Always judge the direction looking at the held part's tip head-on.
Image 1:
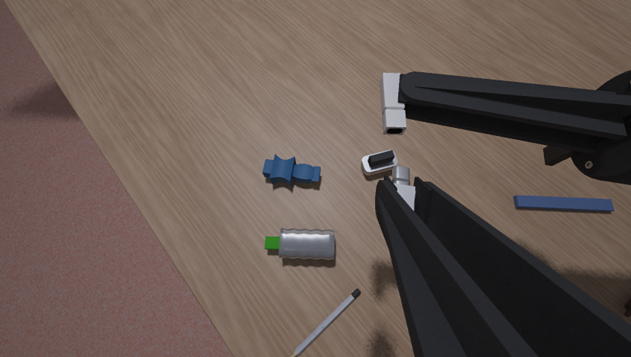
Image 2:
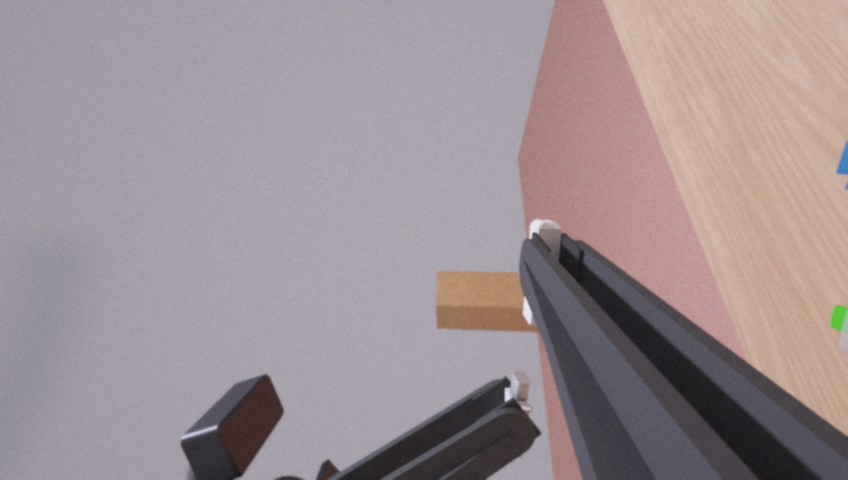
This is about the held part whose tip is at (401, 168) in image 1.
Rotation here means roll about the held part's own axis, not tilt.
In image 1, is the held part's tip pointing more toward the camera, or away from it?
away

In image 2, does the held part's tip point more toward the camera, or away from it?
toward
